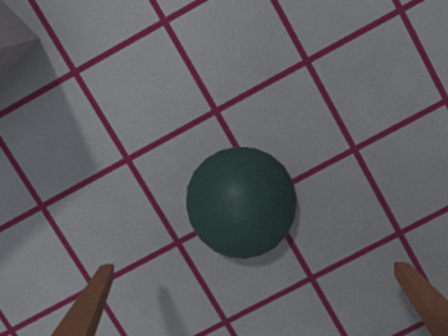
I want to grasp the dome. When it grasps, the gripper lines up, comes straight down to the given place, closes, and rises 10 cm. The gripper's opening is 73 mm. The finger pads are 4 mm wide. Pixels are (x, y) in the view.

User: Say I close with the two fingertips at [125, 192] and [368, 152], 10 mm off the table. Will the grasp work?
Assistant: No
